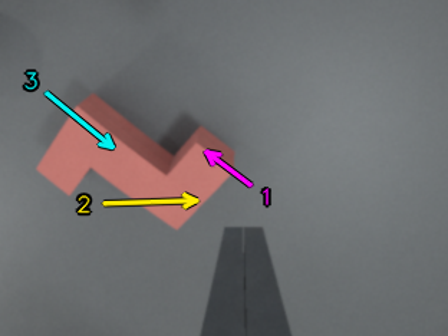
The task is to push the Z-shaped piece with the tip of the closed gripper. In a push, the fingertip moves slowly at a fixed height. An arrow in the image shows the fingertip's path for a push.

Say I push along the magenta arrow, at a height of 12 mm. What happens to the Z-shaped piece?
It slides, and turns counterclockwise by about 15° (seen from above).
